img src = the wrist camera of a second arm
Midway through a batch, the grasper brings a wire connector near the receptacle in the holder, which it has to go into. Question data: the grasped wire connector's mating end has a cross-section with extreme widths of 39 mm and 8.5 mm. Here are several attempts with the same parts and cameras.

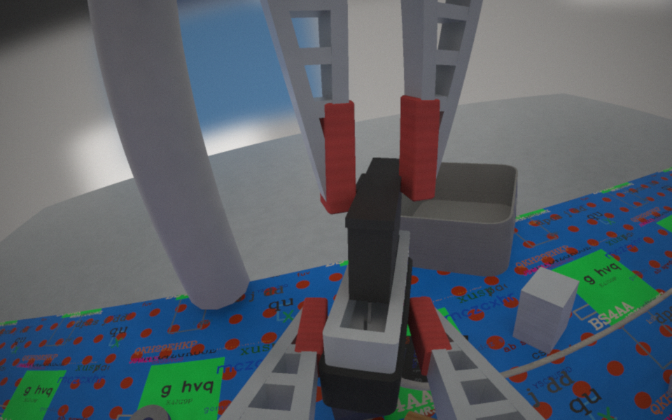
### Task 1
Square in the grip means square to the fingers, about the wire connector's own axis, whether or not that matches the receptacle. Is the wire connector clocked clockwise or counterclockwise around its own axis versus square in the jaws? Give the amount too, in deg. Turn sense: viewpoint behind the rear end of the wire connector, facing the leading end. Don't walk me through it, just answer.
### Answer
Clockwise, 29.3°
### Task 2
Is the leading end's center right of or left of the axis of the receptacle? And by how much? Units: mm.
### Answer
Right, 0.8 mm
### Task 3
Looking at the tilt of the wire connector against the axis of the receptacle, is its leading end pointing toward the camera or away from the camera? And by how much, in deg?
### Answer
0.0°
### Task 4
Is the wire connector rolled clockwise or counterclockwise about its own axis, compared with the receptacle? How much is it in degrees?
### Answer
Counterclockwise, 0.3°
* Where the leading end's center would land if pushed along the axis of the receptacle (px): [379, 255]

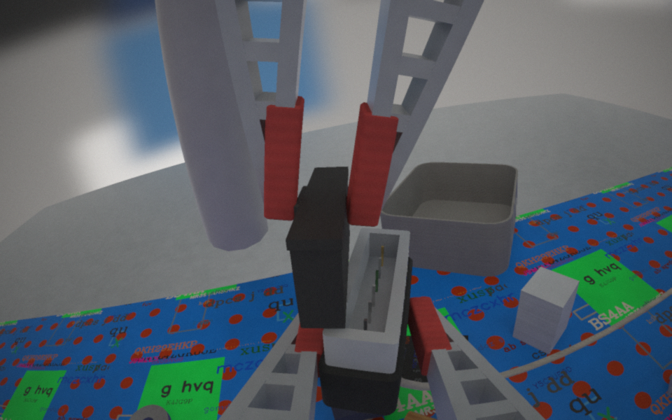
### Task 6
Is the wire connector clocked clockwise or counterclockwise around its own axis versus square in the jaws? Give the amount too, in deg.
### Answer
Clockwise, 6.2°
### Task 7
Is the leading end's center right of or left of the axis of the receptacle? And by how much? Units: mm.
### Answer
Left, 10.8 mm
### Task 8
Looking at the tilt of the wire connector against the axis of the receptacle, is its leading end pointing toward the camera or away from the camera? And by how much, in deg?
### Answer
Toward, 1.3°
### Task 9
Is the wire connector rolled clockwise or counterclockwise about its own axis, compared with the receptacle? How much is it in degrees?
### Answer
Counterclockwise, 10.0°
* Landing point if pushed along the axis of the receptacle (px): [330, 275]

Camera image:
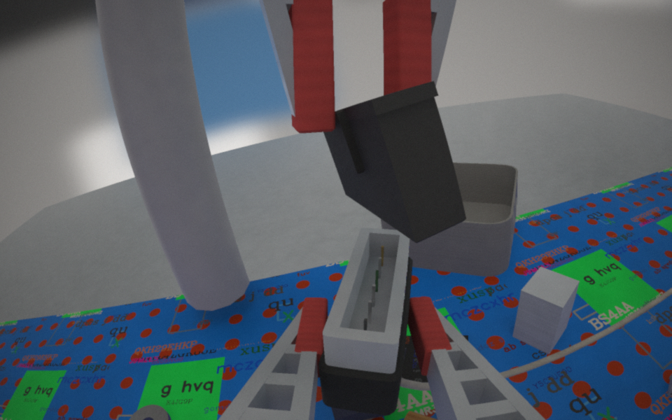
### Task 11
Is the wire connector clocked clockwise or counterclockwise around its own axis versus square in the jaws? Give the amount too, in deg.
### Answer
Clockwise, 0.3°
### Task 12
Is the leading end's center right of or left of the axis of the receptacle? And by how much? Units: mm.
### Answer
Right, 2.8 mm
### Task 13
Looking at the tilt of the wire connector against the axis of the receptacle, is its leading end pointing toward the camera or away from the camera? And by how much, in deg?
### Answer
Toward, 5.3°
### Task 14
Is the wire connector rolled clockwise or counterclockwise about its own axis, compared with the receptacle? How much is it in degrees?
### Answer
Counterclockwise, 27.9°
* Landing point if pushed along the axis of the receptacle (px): [387, 292]

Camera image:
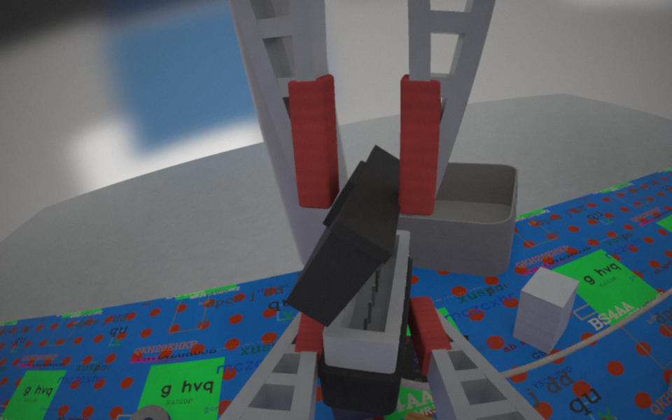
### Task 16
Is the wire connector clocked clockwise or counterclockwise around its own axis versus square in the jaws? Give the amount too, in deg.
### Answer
Clockwise, 0.3°
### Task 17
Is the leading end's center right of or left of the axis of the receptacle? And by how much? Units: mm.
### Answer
Left, 9.7 mm
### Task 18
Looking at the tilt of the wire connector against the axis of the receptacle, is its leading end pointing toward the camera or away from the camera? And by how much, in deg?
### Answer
Away, 7.4°
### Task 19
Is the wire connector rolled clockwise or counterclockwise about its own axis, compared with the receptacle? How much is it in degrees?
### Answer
0.0°
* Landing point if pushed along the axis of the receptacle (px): [334, 284]

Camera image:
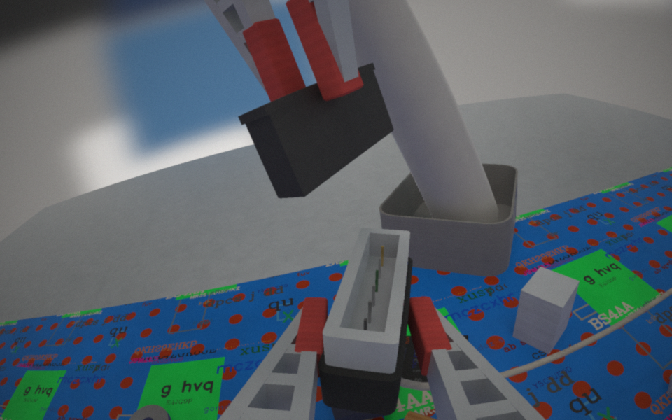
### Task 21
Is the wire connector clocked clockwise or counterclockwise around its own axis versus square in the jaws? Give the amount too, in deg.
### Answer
0.0°
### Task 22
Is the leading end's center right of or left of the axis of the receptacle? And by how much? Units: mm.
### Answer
Left, 7.6 mm
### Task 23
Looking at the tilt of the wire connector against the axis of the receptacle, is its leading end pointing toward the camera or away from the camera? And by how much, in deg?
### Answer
Toward, 0.4°
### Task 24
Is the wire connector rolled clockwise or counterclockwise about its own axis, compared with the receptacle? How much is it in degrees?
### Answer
Clockwise, 24.5°
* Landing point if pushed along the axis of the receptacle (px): [345, 243]

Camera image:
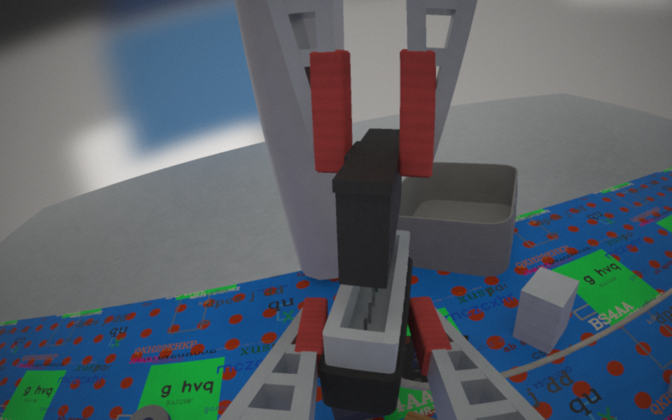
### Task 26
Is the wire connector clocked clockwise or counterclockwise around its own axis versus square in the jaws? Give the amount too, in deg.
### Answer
0.0°
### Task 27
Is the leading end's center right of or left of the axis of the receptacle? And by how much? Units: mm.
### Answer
0.0 mm
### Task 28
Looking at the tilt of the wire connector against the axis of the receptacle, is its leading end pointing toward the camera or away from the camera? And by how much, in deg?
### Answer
0.0°
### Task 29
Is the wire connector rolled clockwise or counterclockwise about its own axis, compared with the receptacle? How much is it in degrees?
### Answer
0.0°
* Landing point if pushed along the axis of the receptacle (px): [375, 272]

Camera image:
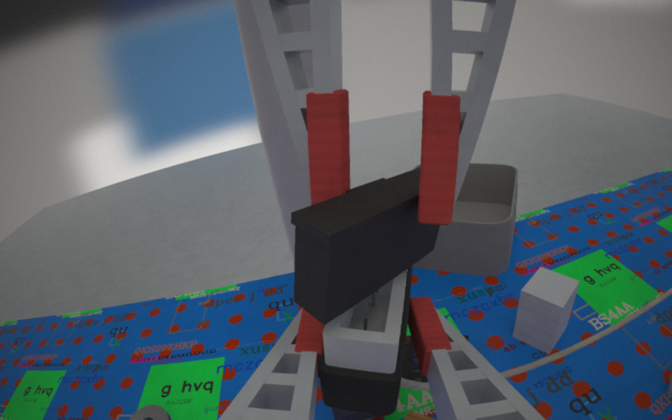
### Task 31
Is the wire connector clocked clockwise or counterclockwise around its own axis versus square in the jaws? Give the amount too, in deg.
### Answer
Clockwise, 31.3°
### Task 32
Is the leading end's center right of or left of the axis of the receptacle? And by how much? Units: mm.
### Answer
Left, 0.4 mm
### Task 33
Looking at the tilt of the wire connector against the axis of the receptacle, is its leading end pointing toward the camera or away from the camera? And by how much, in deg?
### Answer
Away, 1.7°
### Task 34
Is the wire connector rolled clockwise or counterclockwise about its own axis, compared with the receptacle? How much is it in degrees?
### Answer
Clockwise, 31.3°
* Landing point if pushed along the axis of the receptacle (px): [373, 284]

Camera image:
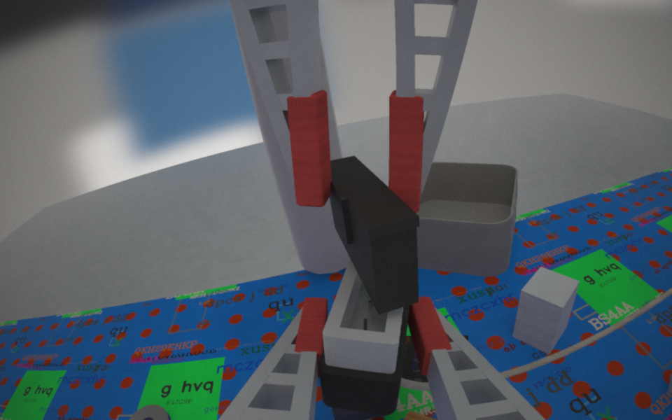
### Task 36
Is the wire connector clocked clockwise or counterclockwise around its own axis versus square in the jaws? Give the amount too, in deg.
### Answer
Counterclockwise, 26.1°
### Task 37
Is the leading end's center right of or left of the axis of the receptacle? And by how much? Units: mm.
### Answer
Left, 1.6 mm
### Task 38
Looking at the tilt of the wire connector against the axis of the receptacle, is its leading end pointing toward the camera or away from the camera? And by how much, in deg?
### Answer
Away, 1.6°
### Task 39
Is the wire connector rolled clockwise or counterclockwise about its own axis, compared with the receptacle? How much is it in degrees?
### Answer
Counterclockwise, 26.0°
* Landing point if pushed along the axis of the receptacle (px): [369, 266]
